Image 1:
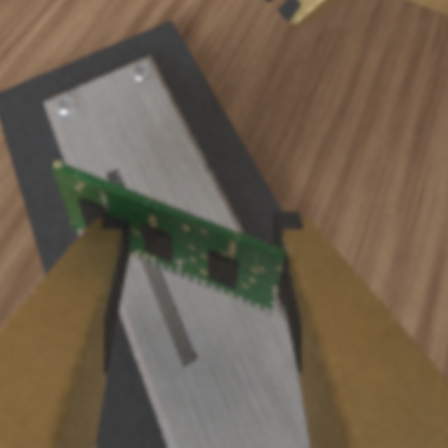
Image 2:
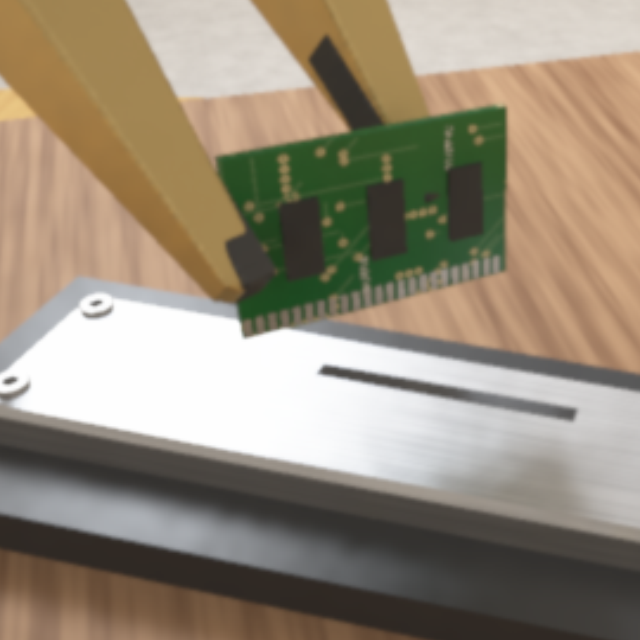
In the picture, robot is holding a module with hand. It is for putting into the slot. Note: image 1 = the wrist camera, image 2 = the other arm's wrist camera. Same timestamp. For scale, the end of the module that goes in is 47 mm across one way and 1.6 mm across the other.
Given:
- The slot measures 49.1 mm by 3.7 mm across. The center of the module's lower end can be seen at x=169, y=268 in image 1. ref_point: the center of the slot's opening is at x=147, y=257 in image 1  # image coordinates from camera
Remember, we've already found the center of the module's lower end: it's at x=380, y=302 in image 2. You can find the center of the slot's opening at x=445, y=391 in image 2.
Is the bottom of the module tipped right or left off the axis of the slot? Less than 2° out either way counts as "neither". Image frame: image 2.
neither
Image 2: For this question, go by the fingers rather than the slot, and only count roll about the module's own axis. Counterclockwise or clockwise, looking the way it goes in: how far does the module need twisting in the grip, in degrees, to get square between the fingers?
counterclockwise, 21 degrees
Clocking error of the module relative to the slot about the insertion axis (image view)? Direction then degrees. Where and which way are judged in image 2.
CCW 42 deg
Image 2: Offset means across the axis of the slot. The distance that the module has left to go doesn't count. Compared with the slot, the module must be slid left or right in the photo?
Right
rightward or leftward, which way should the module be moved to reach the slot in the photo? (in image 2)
rightward
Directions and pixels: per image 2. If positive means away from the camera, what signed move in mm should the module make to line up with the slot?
-2.3 mm
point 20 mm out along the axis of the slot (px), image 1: x=142, y=226
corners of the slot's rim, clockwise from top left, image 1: x=105, y=173, x=118, y=167, x=198, y=358, x=183, y=367
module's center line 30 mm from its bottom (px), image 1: x=164, y=214
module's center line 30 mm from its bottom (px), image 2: x=370, y=149
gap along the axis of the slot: 19.1 mm
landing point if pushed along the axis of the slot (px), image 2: x=386, y=388
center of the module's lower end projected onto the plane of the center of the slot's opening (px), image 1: x=172, y=295
